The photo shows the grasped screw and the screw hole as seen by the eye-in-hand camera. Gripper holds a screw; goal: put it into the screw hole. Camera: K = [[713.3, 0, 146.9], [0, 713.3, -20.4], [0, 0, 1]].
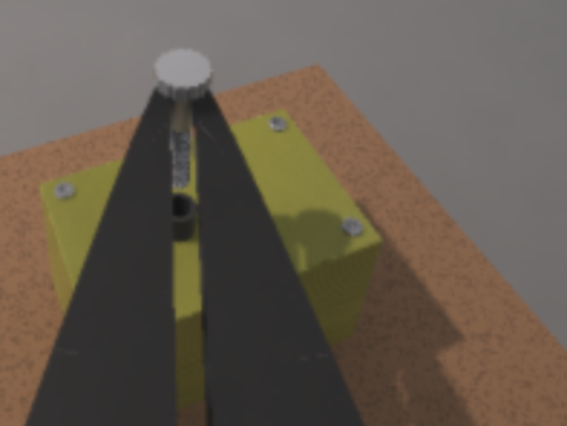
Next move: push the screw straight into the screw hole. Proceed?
Yes. It's lined up and straight, so push it straight in.

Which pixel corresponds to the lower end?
(179,180)

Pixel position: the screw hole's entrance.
(179,206)

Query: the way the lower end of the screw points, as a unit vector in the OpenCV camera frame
[0.00, 0.81, 0.59]

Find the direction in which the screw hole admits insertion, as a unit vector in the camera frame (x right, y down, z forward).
[0.00, 0.81, 0.59]

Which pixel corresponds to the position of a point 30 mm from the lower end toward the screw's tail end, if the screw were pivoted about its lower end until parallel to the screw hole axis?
(182,89)

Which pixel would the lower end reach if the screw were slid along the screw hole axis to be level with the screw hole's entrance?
(178,207)
